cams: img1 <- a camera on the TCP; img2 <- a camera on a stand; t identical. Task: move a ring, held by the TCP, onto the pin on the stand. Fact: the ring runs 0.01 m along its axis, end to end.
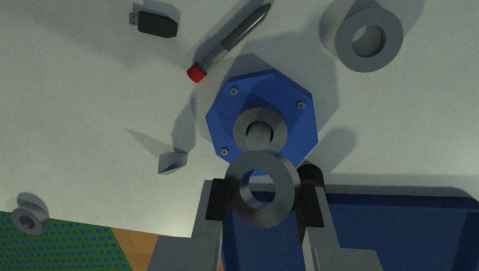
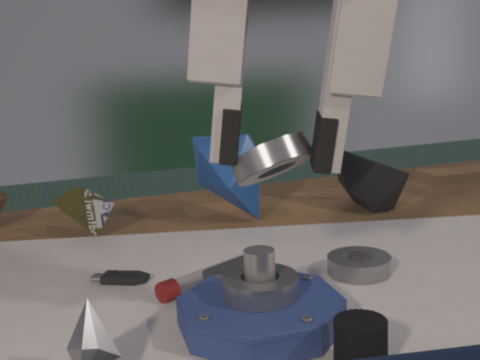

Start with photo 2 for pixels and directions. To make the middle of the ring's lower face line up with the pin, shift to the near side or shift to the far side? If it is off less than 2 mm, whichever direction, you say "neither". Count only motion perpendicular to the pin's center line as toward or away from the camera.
Far side
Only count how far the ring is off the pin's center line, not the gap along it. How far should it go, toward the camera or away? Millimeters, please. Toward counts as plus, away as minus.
-3.7 mm
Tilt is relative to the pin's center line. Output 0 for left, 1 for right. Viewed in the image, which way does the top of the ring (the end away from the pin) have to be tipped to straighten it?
1
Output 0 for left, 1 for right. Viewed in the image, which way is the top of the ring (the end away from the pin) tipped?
0
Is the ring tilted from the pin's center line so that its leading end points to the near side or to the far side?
Near side
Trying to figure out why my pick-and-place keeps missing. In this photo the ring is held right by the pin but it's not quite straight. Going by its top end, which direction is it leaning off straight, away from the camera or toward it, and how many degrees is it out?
Away from the camera, 20°
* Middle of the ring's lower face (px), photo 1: [265, 185]
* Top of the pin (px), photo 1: [257, 142]
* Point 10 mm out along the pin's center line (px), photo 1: [255, 149]
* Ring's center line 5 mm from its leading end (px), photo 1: [261, 187]
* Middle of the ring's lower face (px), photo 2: [276, 170]
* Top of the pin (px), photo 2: [258, 250]
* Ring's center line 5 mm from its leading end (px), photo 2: [272, 159]
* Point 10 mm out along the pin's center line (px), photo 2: [258, 228]
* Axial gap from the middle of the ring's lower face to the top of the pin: 37.0 mm
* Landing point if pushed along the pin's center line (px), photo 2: [279, 252]
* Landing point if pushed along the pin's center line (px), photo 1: [271, 149]
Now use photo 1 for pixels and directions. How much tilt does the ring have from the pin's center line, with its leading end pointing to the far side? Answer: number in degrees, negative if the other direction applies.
19
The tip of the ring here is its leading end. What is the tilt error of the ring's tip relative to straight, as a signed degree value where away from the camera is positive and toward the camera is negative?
+19°
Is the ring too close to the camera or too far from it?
Too far
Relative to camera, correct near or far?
Near
